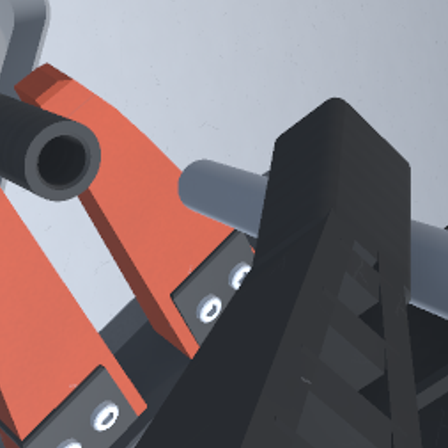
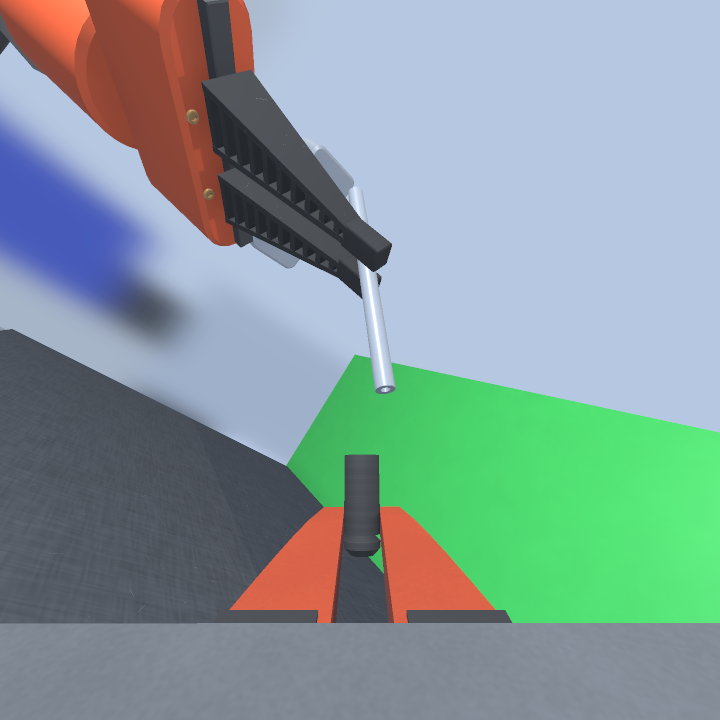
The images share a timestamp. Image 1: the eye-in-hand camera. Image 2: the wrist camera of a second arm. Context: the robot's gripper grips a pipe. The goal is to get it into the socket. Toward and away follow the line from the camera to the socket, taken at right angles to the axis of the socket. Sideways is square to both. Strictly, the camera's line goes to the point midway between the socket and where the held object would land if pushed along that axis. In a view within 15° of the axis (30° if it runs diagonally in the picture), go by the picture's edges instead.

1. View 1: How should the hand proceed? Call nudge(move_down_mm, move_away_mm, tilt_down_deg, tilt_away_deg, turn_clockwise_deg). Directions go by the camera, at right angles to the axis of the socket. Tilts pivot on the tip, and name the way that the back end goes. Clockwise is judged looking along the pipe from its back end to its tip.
nudge(3.9, -8.8, 0, 13, 0)
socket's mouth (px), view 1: (63, 161)
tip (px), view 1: (202, 185)
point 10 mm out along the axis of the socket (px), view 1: (97, 175)
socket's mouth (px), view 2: (361, 455)
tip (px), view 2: (385, 389)
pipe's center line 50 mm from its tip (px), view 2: (367, 270)
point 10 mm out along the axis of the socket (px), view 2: (361, 423)
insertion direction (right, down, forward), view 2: [0.00, 0.96, -0.29]
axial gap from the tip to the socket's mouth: 19.7 mm
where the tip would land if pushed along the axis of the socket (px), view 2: (386, 454)
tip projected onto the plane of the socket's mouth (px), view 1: (129, 156)
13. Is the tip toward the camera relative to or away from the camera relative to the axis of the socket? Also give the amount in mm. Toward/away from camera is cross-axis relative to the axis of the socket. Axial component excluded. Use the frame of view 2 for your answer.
toward, 5.8 mm
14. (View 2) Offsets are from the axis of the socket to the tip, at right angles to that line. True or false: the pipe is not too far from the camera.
True
